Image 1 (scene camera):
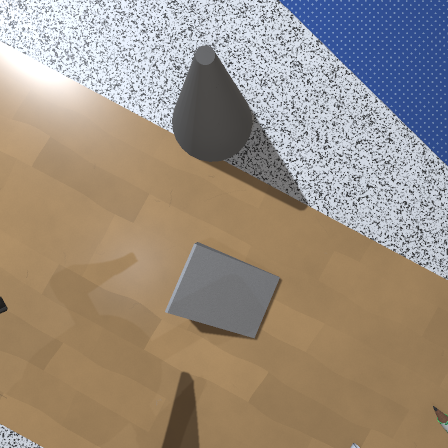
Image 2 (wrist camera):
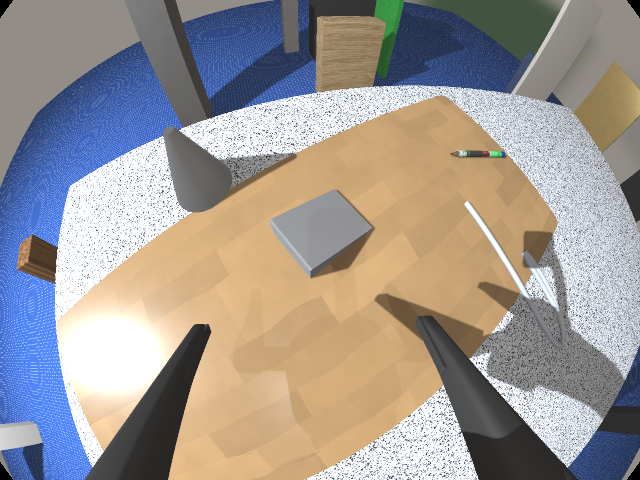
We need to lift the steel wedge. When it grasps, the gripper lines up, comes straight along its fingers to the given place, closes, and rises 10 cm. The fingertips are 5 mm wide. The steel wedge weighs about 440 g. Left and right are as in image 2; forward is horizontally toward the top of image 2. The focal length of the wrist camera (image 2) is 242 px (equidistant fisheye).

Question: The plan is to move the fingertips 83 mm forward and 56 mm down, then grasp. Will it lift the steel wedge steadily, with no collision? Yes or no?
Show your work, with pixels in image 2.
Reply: Open fingertips: (252, 215) and (374, 212)
Their height above the table: 34 mm
Way in: clear.
Between the pads: nothing. They close 7 mm to the side of it.
Answer: No

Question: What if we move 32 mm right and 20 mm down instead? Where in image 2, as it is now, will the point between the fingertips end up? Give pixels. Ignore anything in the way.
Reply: (373, 327)

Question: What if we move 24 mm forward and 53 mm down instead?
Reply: (313, 292)

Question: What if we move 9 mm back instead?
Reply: (313, 349)

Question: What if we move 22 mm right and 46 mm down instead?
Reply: (348, 328)

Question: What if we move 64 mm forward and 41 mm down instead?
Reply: (313, 228)

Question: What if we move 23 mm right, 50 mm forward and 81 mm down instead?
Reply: (342, 265)

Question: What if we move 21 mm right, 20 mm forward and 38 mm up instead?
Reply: (382, 260)
